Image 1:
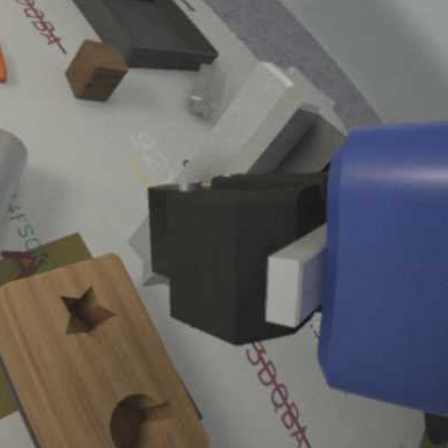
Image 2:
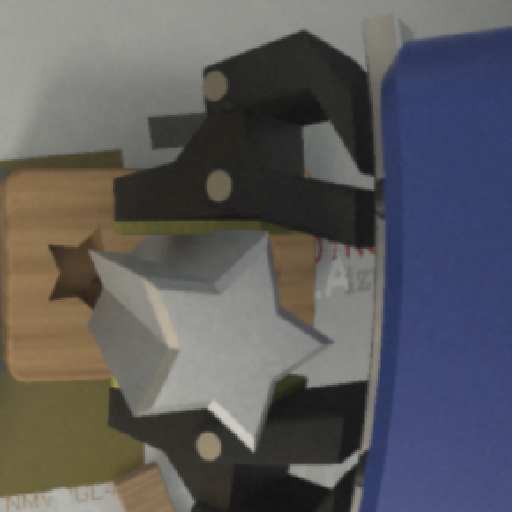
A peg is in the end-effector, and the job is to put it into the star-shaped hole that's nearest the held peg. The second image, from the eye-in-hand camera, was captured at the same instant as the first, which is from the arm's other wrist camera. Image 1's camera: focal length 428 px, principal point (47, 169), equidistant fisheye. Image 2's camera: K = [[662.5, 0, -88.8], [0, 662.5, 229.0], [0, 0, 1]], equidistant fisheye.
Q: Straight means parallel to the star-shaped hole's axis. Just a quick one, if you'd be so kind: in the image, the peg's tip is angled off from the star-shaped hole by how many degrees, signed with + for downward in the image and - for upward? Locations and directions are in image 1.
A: +8°

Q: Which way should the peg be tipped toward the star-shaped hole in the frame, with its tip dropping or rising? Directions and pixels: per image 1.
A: rising

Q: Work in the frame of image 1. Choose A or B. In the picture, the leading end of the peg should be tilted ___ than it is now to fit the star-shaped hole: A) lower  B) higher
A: B
